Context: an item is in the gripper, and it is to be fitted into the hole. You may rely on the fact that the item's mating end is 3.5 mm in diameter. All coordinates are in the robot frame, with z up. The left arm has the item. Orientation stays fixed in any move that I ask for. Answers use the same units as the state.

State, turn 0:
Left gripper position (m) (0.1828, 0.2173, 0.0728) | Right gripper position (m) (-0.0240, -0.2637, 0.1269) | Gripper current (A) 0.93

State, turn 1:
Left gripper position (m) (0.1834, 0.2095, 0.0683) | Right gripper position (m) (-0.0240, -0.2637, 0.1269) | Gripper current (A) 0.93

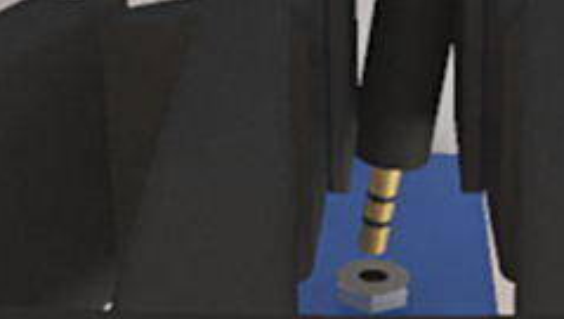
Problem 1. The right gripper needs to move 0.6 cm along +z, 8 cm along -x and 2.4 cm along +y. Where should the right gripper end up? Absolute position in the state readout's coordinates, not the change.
(-0.1040, -0.2397, 0.1329)
